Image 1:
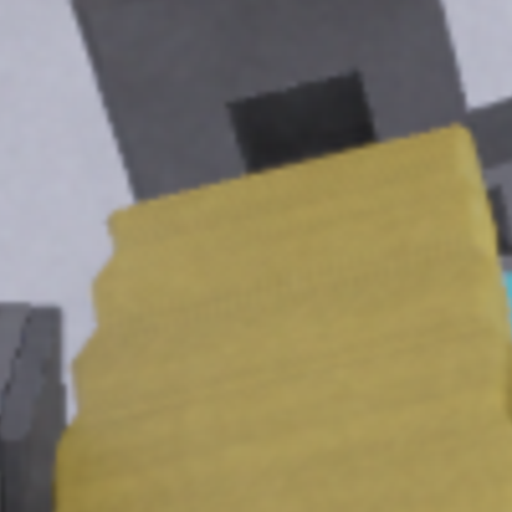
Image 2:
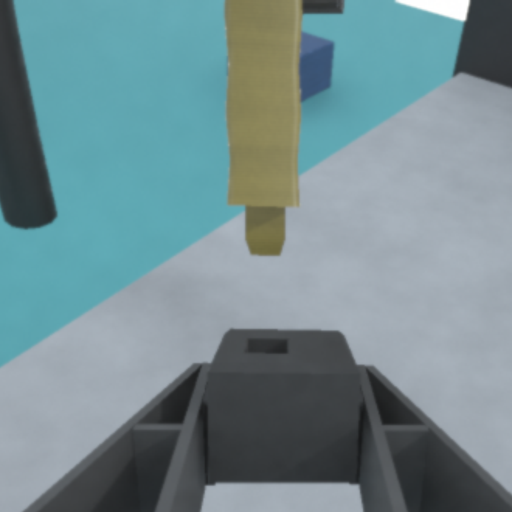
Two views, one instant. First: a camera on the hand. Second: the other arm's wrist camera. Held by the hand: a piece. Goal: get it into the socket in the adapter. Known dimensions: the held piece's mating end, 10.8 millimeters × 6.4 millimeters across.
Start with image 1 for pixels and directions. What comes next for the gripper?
It's lined up and straight, so slide it straight in.

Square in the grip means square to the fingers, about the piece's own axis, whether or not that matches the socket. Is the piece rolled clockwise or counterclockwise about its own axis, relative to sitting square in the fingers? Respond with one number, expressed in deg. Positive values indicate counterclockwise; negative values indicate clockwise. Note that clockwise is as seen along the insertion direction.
+16
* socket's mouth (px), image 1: (303, 128)
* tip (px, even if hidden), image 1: (303, 196)
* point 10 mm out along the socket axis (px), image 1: (302, 167)
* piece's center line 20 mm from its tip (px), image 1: (302, 295)
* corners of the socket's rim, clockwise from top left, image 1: (225, 104), (359, 71), (380, 151), (248, 184)
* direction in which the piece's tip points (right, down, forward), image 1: [-0.07, -0.43, 0.90]
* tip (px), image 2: (266, 253)
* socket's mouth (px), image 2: (267, 345)
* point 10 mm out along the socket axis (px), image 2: (267, 289)
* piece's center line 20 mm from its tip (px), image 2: (266, 129)
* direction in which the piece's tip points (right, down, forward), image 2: [-0.03, 0.97, 0.25]
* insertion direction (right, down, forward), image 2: [-0.04, 0.97, 0.25]
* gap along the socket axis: 16.1 mm
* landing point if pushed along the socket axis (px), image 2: (265, 345)
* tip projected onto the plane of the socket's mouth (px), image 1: (305, 131)
